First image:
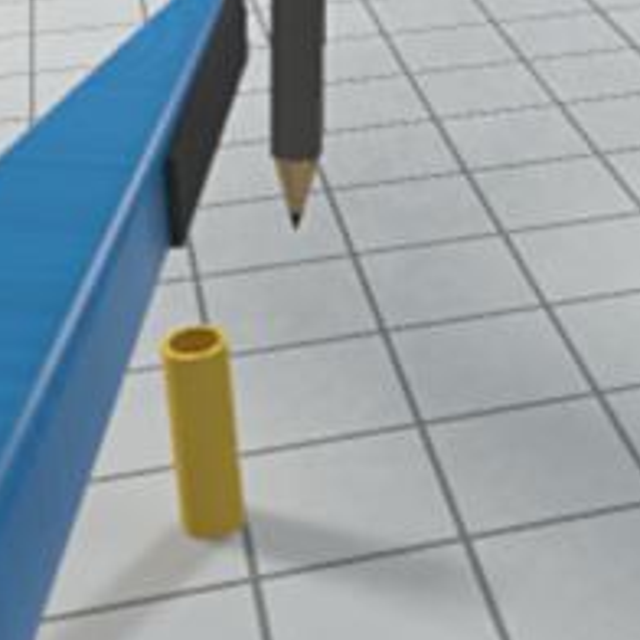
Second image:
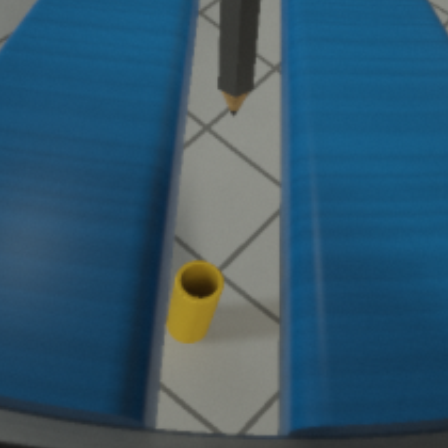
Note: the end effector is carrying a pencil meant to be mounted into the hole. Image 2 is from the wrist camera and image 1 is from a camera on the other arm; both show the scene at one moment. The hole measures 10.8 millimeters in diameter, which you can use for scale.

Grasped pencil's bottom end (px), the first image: (295, 228)
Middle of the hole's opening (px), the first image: (194, 340)
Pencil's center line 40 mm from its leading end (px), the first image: (298, 15)
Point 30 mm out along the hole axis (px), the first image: (179, 208)
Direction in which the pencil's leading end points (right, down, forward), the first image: [-0.06, 0.95, 0.31]
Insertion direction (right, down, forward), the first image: [0.01, 0.93, 0.38]
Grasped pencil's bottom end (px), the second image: (233, 114)
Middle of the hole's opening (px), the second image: (199, 281)
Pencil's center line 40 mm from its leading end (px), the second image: (239, 13)
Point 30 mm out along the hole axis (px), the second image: (211, 240)
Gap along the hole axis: 36.9 mm
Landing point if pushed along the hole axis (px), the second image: (217, 179)
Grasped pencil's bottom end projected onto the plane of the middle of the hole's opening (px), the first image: (309, 402)
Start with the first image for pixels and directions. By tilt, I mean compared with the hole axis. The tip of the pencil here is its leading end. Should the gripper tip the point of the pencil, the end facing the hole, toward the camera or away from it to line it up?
Away from it
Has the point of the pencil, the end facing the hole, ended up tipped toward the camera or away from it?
Toward the camera
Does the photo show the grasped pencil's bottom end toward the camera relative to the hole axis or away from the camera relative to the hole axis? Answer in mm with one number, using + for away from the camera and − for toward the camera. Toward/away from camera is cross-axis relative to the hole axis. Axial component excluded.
-28.0
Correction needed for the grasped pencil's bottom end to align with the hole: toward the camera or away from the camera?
Away
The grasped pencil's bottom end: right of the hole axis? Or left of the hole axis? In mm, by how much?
Right, 21.1 mm
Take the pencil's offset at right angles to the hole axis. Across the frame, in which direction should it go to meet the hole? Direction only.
left
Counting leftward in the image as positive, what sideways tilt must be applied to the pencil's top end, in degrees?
5°
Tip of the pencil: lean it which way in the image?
Right
